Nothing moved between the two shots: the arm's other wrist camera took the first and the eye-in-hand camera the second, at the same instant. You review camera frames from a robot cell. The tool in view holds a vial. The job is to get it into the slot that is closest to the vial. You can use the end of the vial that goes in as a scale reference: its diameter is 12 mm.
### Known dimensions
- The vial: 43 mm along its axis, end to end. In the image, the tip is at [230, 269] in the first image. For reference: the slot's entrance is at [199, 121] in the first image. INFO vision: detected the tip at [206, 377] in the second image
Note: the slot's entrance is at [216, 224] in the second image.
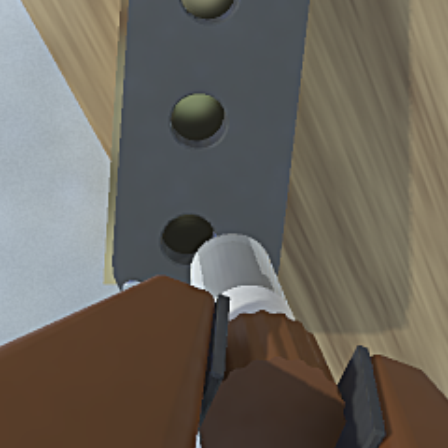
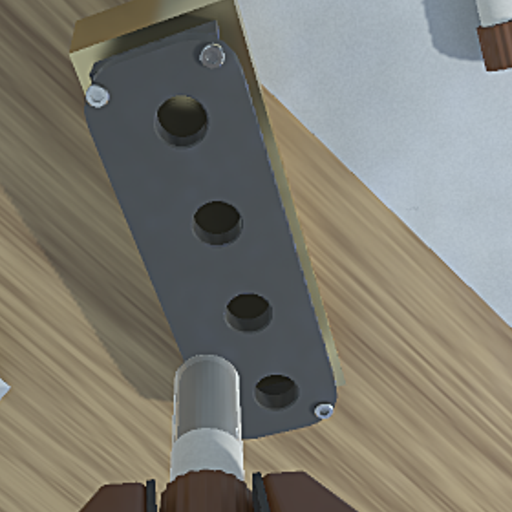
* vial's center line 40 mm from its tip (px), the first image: [268, 408]
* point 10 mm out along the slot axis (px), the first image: [201, 132]
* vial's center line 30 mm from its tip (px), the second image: [207, 493]
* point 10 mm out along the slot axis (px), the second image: [216, 241]
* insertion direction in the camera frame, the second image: [0.05, -0.55, 0.84]
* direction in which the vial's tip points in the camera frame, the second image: [0.03, -0.58, 0.81]
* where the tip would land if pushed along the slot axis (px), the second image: [210, 210]
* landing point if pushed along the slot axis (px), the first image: [199, 140]

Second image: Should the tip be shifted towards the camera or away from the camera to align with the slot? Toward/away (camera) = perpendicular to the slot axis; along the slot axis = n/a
away

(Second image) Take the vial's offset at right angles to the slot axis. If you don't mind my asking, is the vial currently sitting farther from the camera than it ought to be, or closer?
closer

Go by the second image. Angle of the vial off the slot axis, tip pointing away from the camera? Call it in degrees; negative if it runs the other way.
-2

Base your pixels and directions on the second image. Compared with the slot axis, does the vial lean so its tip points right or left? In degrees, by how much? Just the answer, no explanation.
left, 1°

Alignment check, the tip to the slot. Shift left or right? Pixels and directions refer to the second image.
right

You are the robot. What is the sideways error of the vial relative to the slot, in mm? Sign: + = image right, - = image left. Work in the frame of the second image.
-1.8 mm
